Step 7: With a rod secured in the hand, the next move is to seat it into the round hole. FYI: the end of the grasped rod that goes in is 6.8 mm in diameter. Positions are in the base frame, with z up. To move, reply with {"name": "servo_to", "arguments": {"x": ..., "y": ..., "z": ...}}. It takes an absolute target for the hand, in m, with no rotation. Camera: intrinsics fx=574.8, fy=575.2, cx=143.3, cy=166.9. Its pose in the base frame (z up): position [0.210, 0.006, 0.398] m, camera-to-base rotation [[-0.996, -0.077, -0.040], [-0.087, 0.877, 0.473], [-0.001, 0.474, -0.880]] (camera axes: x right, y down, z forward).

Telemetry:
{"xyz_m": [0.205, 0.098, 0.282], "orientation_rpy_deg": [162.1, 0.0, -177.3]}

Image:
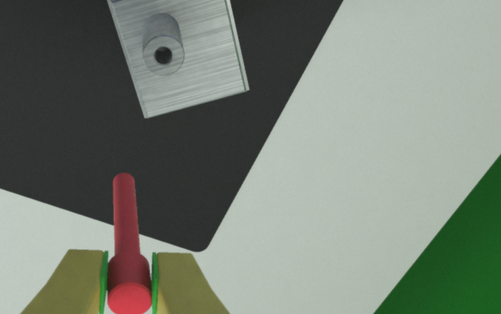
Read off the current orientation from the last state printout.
[162.1, 0.0, -177.3]
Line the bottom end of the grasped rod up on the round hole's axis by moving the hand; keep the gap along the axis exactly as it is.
{"name": "servo_to", "arguments": {"x": 0.192, "y": 0.077, "z": 0.282}}
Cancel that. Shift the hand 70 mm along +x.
{"name": "servo_to", "arguments": {"x": 0.275, "y": 0.098, "z": 0.282}}
